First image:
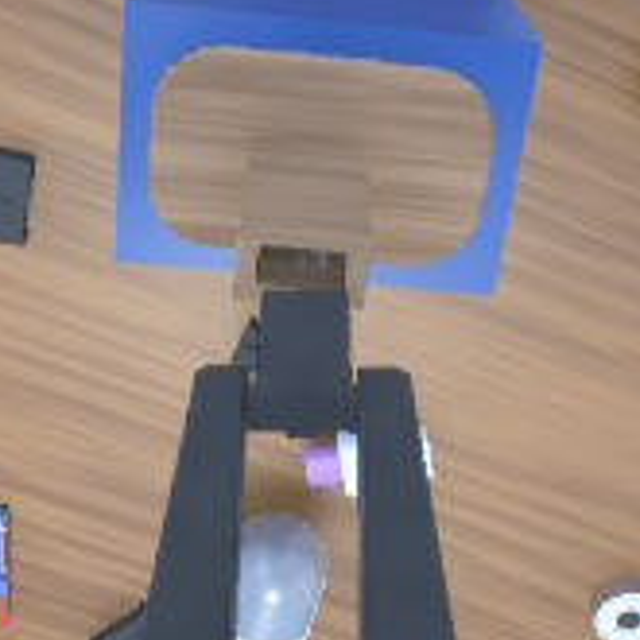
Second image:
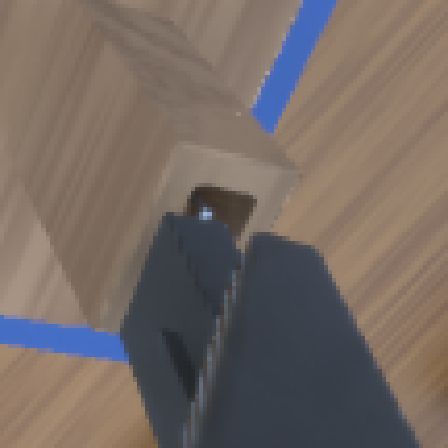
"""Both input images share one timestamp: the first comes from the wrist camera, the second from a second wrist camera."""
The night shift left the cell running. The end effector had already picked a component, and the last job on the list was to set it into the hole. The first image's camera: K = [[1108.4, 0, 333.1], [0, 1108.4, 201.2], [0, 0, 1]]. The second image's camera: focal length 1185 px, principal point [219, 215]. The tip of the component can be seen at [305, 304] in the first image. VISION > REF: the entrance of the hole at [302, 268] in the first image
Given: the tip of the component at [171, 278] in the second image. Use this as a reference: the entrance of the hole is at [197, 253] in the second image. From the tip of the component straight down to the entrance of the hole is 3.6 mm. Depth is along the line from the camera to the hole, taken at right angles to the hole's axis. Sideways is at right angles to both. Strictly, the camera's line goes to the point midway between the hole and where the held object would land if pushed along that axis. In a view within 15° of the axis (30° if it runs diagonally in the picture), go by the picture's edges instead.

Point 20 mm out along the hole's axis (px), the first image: [299, 344]
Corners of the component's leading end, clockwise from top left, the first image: [261, 286], [349, 288], [347, 321], [261, 319]
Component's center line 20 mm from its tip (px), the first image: [302, 398]
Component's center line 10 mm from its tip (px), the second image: [203, 352]
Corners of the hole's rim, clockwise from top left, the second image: [196, 181], [260, 196], [199, 320], [136, 309]
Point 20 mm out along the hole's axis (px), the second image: [294, 405]
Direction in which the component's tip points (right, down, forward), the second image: [-0.27, -0.50, 0.82]
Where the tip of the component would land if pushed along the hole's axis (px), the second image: [156, 254]
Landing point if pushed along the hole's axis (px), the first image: [305, 291]

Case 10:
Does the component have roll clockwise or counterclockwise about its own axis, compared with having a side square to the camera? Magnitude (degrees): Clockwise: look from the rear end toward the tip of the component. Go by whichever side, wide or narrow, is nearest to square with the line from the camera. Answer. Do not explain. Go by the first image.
0 deg

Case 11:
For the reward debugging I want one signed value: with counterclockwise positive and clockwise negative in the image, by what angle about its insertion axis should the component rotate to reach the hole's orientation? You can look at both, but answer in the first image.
-5°

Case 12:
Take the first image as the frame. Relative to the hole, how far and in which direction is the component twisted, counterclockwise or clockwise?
It's twisted 5° counterclockwise.

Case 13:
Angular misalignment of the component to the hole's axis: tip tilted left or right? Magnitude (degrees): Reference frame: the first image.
0 deg

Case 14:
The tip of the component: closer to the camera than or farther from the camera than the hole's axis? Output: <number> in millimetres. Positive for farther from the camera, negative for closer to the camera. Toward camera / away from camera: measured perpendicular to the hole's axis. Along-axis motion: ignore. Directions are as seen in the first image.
4

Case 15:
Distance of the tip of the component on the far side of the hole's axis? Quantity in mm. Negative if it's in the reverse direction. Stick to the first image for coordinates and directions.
4

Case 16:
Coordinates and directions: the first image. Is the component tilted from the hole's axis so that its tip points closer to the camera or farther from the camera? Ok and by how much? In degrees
Closer, 6 deg

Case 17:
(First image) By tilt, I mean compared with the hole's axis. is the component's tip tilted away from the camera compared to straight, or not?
no

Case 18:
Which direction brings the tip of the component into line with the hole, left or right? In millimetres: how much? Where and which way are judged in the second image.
Right, 3 mm
